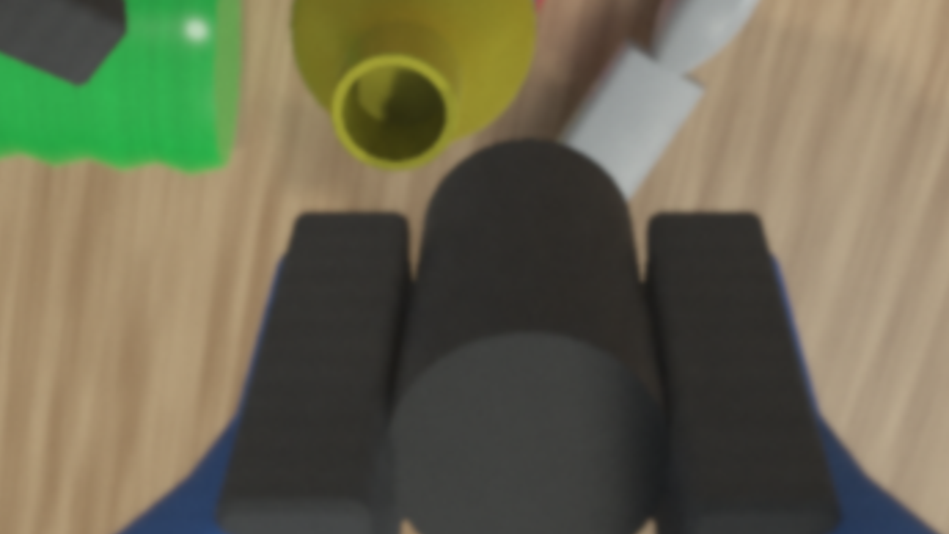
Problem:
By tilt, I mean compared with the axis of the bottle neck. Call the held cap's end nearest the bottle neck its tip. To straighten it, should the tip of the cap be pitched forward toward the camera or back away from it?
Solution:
The tip should be pitched forward toward the camera.
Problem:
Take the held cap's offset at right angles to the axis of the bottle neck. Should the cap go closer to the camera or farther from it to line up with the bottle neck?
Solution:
Farther
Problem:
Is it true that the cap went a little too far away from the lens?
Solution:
No
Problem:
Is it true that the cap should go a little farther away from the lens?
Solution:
Yes
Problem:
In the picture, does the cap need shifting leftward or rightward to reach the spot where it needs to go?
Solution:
It needs shifting leftward.
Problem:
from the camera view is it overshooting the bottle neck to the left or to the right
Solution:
to the right
